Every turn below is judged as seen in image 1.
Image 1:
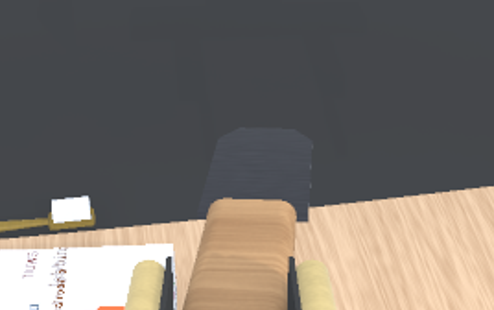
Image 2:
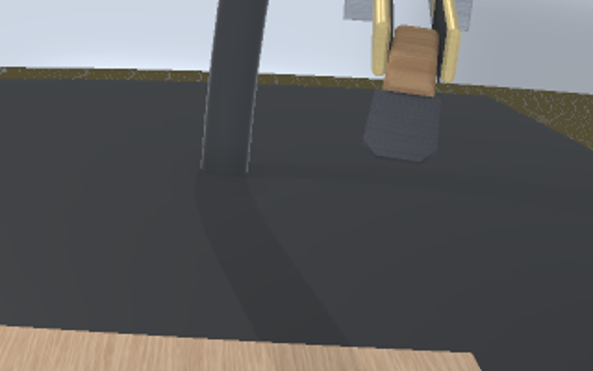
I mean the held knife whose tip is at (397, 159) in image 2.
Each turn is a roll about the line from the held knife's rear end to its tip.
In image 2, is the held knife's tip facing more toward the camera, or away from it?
toward
